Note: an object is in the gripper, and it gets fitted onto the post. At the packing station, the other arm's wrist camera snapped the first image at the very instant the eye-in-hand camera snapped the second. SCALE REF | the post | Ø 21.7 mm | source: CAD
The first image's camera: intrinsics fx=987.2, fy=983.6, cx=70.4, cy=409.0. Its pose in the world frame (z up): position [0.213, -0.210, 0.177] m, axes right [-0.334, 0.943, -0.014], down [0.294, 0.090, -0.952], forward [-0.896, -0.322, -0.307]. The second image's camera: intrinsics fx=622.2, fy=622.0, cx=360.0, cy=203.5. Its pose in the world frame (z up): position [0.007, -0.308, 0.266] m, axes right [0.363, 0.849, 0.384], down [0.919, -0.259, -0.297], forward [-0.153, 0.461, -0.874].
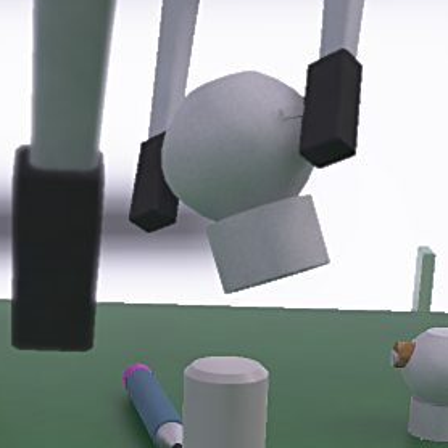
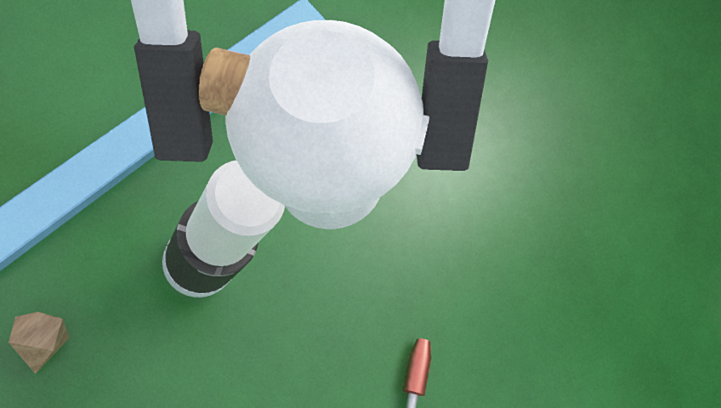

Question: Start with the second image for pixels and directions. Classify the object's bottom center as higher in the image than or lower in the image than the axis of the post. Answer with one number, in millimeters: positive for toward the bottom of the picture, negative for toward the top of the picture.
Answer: 2
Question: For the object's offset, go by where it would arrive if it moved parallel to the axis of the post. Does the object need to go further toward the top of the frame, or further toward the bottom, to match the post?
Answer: Further toward the top
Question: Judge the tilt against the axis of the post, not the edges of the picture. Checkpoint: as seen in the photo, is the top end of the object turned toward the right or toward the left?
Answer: left
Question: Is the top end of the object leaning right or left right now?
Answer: Left
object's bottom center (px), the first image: [277, 279]
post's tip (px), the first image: [226, 364]
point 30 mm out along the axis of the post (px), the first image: [230, 248]
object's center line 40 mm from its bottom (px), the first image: [231, 118]
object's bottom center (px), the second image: [330, 178]
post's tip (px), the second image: [248, 194]
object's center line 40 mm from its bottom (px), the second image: [323, 98]
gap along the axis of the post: 24 mm
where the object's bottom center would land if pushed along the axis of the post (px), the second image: [300, 207]
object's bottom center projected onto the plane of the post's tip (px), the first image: [272, 376]
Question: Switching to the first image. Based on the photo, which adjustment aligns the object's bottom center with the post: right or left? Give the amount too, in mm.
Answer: left, 12 mm
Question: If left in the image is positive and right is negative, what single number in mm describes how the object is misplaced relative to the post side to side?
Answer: -12 mm
